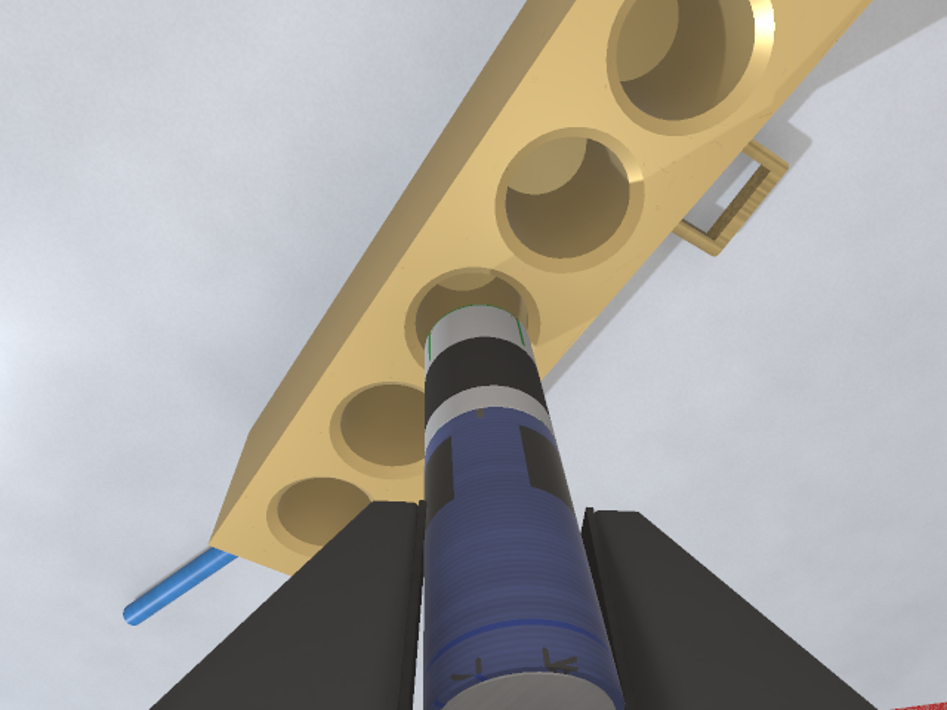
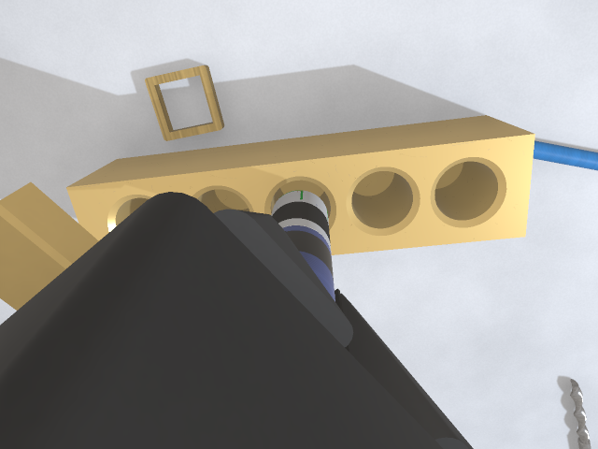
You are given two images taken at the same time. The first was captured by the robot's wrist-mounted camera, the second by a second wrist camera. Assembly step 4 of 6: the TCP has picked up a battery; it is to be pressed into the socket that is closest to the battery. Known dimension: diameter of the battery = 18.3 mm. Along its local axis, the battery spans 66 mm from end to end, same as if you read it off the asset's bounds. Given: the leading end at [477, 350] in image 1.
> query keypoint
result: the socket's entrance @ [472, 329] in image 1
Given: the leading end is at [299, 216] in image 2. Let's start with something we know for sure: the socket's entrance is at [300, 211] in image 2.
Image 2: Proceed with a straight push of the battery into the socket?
Yes. It's lined up and straight, so push it straight in.
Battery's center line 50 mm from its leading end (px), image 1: [507, 589]
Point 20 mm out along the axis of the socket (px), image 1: [480, 393]
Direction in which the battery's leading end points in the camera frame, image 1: [-0.06, -0.53, 0.85]
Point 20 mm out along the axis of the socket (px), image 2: [298, 235]
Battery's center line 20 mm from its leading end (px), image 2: [297, 242]
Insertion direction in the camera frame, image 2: [0.03, -0.39, 0.92]
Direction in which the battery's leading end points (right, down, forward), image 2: [0.03, -0.39, 0.92]
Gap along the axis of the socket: 6 mm
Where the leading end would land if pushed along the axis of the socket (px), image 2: [300, 209]
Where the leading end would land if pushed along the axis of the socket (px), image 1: [475, 331]
